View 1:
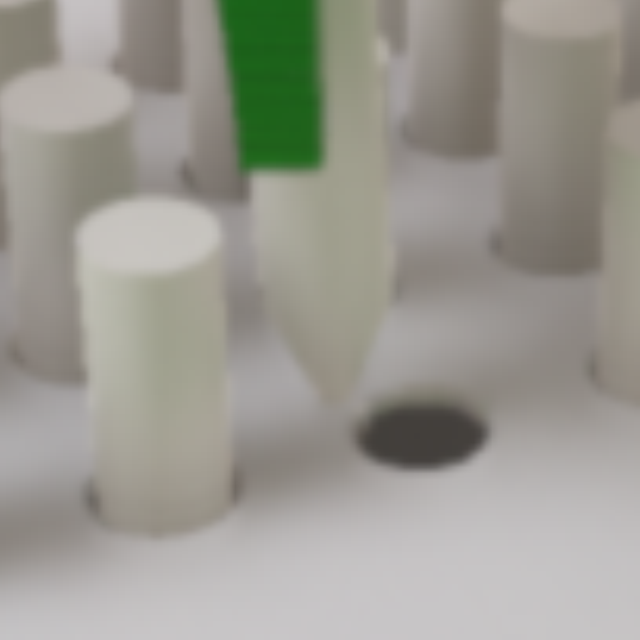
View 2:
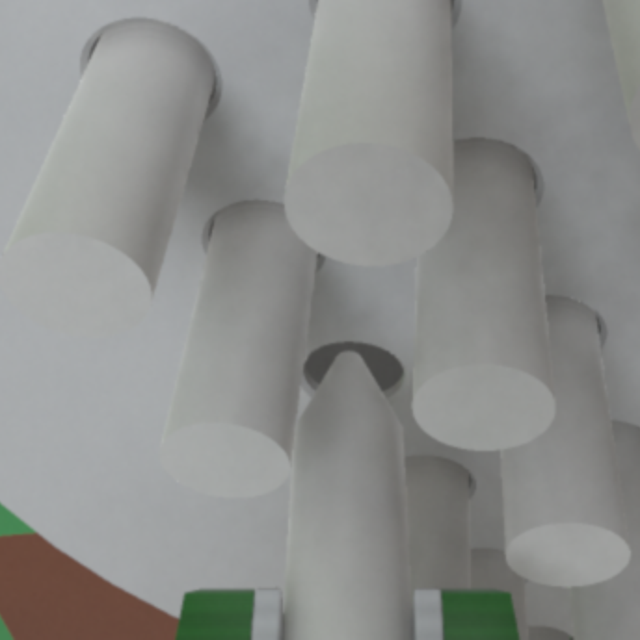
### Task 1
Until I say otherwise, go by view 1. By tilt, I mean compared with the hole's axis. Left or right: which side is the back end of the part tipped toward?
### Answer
Left
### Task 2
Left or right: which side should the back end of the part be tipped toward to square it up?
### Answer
Right
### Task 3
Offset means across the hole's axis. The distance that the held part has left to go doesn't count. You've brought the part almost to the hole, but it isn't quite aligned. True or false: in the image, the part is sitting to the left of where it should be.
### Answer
True
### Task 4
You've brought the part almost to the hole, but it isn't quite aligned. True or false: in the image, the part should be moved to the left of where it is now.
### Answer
False
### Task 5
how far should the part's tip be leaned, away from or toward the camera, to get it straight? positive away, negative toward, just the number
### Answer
+4°
